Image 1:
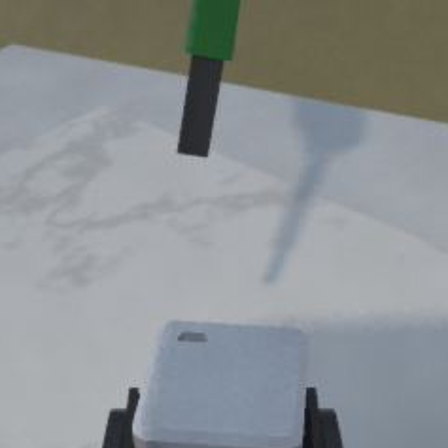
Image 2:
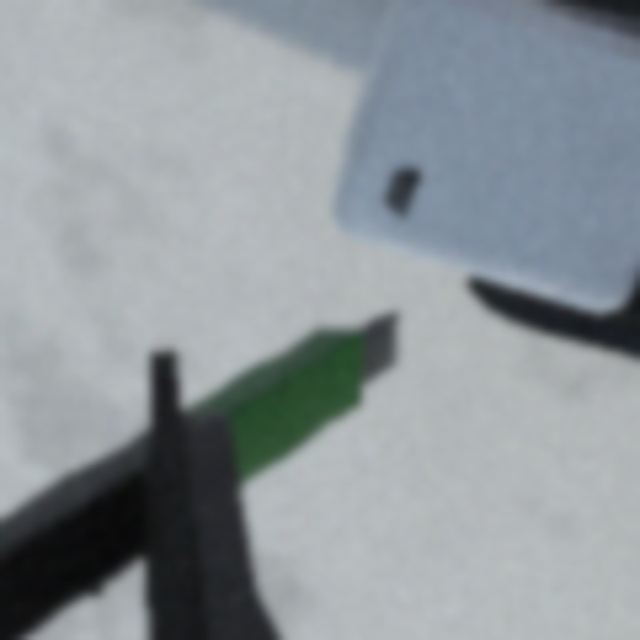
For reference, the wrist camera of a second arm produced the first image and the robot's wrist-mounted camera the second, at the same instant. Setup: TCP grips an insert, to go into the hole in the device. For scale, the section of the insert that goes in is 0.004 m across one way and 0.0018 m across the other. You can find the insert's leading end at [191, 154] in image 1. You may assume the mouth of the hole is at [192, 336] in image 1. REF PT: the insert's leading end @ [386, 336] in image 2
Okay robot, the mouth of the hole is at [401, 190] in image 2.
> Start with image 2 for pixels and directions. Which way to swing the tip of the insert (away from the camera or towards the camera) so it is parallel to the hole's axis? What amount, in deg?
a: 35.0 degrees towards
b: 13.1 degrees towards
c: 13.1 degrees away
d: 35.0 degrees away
b

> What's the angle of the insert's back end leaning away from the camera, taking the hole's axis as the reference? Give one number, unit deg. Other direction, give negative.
-13.1

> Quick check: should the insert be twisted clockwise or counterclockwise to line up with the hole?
clockwise

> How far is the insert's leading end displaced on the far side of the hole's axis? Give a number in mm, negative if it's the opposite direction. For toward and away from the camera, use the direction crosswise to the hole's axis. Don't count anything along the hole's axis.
-0.8

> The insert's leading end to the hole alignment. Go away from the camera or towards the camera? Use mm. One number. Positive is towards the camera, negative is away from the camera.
-0.8

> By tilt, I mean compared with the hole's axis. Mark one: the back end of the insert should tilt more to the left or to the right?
right

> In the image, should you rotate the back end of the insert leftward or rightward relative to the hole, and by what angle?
Rightward, 15.6°
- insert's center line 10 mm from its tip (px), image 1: [204, 67]
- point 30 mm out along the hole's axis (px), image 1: [184, 143]
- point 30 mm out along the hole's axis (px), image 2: [381, 353]
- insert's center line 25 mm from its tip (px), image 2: [270, 411]
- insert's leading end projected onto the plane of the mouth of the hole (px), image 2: [405, 182]
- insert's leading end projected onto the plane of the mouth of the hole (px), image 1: [198, 337]

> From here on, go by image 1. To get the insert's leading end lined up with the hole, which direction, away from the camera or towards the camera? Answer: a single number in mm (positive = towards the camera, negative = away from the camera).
-0.2
